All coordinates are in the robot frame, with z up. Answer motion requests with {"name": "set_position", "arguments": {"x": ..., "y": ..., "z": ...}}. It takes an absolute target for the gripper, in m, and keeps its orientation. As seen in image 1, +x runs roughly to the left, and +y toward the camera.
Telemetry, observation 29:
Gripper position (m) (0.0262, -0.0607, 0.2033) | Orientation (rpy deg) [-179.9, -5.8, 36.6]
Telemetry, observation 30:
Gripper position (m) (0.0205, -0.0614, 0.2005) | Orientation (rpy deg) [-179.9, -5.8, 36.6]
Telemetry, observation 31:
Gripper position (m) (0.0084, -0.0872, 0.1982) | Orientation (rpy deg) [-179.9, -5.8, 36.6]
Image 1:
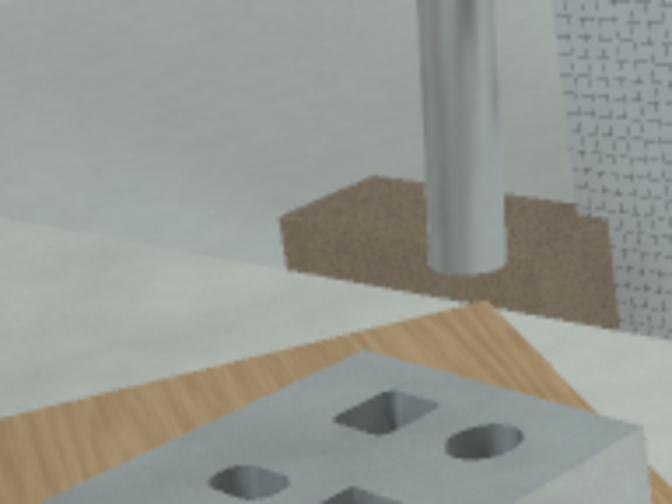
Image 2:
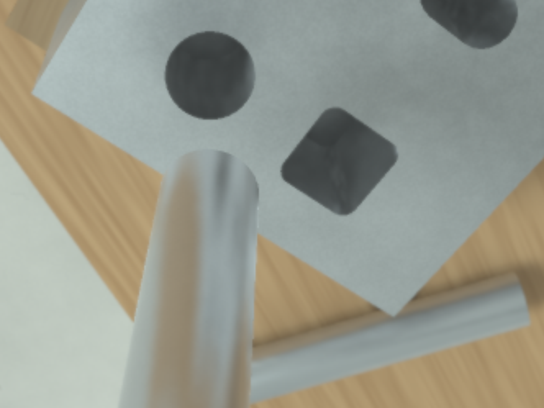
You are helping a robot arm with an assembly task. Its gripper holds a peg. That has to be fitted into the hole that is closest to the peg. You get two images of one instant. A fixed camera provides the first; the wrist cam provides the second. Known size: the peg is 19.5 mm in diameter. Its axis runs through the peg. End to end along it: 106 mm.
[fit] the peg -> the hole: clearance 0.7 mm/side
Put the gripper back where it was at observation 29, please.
{"name": "set_position", "arguments": {"x": 0.0262, "y": -0.0607, "z": 0.2033}}
